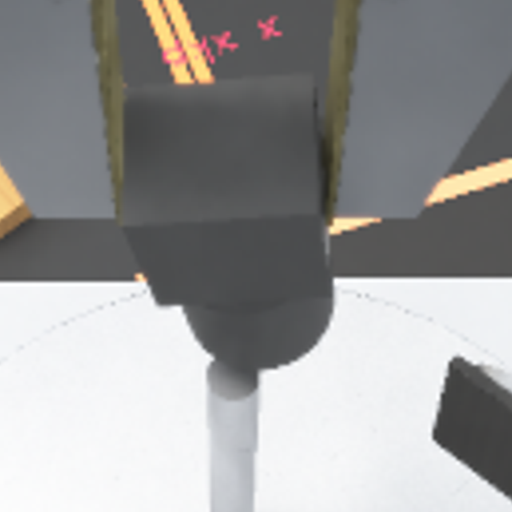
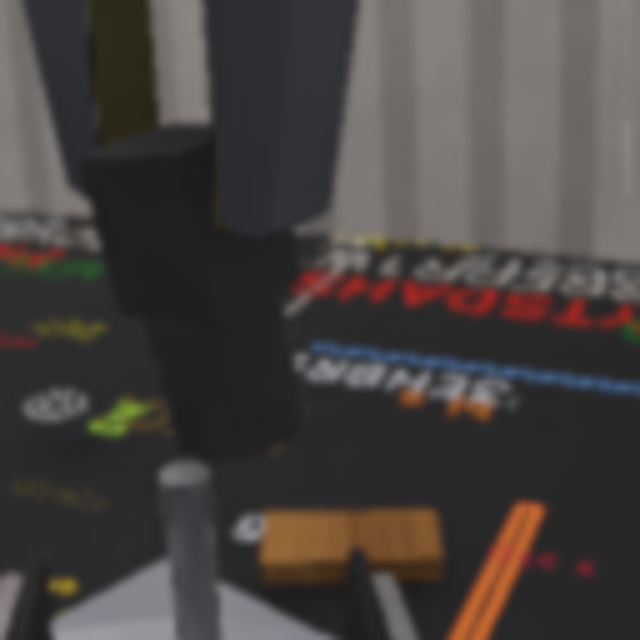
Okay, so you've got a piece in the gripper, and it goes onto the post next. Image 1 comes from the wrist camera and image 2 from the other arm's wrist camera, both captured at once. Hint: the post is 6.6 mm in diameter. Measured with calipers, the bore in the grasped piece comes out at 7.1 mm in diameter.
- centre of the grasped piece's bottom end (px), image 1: (259, 300)
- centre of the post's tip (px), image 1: (233, 375)
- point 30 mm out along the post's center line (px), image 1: (234, 252)
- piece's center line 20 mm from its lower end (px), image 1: (241, 232)
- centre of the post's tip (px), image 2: (184, 473)
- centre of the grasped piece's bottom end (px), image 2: (241, 429)
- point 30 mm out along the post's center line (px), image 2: (165, 255)
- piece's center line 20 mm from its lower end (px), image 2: (207, 288)
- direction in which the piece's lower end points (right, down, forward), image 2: [0.23, 0.90, 0.37]
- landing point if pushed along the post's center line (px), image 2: (243, 459)
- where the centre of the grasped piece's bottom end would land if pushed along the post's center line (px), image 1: (258, 317)
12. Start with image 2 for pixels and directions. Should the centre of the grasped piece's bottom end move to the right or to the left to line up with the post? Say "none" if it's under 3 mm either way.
left
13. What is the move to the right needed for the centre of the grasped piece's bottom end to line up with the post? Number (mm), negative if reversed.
-7.9
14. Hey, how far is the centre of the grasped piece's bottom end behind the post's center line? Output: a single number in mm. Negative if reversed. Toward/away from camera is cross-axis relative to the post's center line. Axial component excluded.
+2.8
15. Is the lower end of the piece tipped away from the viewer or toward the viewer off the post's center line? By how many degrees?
1° toward
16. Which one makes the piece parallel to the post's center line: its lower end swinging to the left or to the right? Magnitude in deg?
9° left
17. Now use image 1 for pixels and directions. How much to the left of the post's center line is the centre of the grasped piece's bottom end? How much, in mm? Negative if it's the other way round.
-2.9
